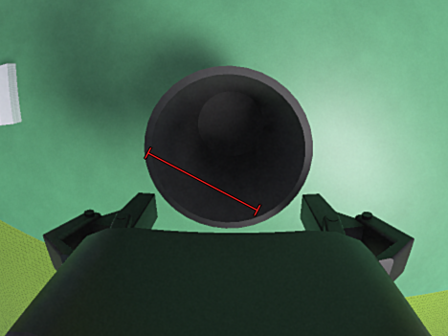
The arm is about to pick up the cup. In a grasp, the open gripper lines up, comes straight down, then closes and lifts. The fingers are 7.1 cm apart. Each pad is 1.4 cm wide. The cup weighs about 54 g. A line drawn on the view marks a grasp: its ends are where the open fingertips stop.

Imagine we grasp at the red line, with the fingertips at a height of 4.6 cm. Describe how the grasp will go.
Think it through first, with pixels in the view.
Open fingertips: (148, 153) and (257, 210)
Way in: clear.
The fingers overlap it by 3.0 cm from their tips.
They meet a corner or a slope.
That's too steep for friction to hold.
Answer: It slips out as the fingers close.
